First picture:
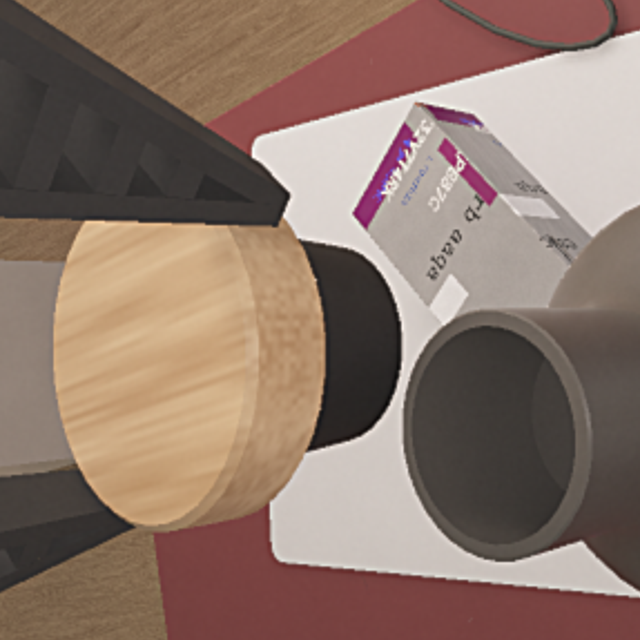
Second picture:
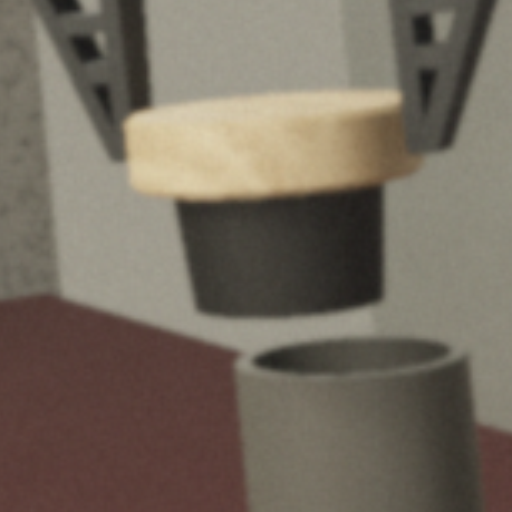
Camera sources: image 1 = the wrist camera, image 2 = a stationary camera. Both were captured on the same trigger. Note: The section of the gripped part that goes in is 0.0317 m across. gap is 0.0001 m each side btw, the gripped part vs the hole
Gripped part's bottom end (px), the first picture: (334, 344)
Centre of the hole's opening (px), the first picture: (488, 434)
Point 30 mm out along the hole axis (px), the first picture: (324, 460)
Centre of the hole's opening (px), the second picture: (350, 355)
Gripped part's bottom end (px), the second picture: (289, 302)
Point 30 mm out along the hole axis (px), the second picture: (332, 170)
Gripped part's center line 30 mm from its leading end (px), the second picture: (269, 107)
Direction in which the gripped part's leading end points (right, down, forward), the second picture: [0.09, 1.00, -0.03]
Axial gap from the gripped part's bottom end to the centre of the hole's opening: 12.7 mm
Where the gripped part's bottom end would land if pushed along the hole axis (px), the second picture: (297, 384)
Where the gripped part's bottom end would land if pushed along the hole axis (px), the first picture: (398, 341)

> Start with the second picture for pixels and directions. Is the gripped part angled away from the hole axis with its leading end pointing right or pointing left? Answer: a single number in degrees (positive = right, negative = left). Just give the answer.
0

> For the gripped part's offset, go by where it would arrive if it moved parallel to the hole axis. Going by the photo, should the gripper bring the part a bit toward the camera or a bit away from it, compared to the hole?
A bit away from the camera, 21.5 mm.

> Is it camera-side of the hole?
Yes.

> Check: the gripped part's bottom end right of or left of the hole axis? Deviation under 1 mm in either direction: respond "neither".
Left

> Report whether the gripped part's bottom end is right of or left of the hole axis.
Left

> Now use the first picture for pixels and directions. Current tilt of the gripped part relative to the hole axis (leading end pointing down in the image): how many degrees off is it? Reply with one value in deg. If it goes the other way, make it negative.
0

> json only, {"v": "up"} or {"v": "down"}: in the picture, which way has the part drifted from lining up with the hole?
{"v": "up"}
